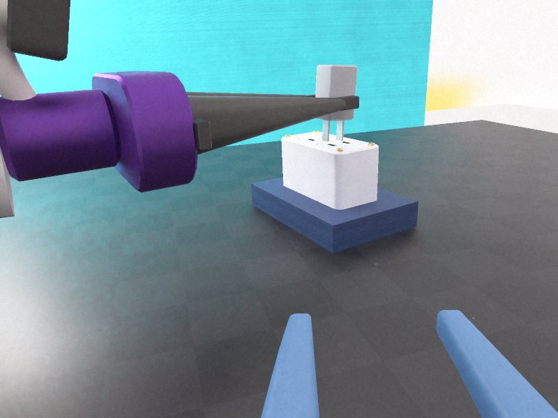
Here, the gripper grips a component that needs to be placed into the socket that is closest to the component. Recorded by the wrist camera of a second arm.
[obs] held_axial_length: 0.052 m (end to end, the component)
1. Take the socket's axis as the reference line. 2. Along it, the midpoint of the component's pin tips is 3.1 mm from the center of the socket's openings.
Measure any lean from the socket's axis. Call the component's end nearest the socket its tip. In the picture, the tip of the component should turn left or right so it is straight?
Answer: right
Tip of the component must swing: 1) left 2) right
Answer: 2
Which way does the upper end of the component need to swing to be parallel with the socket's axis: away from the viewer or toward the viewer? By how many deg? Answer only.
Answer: Toward, 3°
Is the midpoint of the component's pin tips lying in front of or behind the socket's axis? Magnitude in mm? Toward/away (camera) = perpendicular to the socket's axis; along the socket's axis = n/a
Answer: Unclear from this view: probably between 13 mm in front and 2 mm behind. A closer look or another angle would help.
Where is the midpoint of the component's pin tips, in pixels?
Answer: (332, 140)
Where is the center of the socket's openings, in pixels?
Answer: (338, 143)
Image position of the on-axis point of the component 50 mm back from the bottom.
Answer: (337, 68)
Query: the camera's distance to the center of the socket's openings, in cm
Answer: 31.7 cm
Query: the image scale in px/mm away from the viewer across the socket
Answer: 0.3
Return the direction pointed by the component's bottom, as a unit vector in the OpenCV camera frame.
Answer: [-0.02, 0.95, 0.31]
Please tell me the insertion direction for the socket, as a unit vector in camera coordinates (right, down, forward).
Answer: [0.05, 0.94, 0.35]
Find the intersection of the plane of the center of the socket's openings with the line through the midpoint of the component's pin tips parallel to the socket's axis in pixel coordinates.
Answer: (332, 144)
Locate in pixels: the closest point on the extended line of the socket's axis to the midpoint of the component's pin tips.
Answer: (338, 139)
